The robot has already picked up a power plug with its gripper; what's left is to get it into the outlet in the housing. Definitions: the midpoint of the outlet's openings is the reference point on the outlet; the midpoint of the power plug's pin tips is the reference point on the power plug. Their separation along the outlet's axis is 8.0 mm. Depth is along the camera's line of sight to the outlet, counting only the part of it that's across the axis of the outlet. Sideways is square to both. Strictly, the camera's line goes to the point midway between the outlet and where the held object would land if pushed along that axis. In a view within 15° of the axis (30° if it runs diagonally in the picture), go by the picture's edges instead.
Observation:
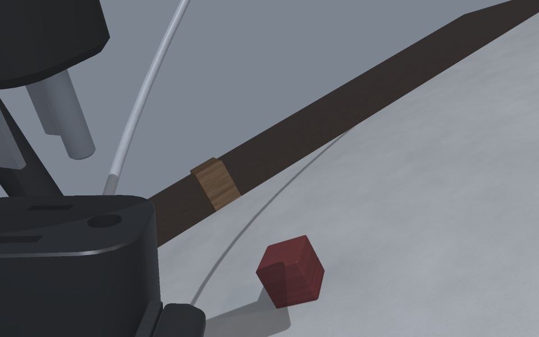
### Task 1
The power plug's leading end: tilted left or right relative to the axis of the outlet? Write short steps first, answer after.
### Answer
Leading end at [58, 152]
20 mm back along its center line: [14, 46]
If it were straight, that would be at [44, 41]
The difference has a component of 30.2 px left
At about 6.75 px/mm, that's 30.2 / 6.75 = 4.5 mm
Its rear end leans asin(4.5 / 20) = 13° that way, so its leading end points right
So: Right
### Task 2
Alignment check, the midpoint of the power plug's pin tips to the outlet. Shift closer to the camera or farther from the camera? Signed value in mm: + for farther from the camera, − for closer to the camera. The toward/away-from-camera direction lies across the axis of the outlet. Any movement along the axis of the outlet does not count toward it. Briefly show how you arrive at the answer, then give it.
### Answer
Leading end at [58, 152], outlet at [67, 221]
Gap along the axis ≈ 8.0 mm
Pushed straight in, it lands at [63, 192]
Its miss has a component of 29.1 px farther from the camera
Scale that way ≈ 1.86 px/mm
Offset = 29.1 / 1.86 = 15.6 mm
So: -15.6
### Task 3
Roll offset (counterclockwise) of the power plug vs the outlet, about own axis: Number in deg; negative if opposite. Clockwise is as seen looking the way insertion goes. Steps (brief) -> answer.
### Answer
Across its leading end, its midline runs from [29, 172] to [83, 134]
Matched to the outlet, that would run from [44, 171] to [69, 135]
So it's rolled about 24° clockwise
So: -24
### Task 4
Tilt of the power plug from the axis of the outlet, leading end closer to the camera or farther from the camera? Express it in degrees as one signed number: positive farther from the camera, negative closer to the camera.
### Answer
11
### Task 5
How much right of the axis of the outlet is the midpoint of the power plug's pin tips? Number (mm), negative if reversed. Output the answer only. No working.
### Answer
-0.1
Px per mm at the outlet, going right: 6.9
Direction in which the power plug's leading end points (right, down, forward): [0.09, 0.85, 0.53]
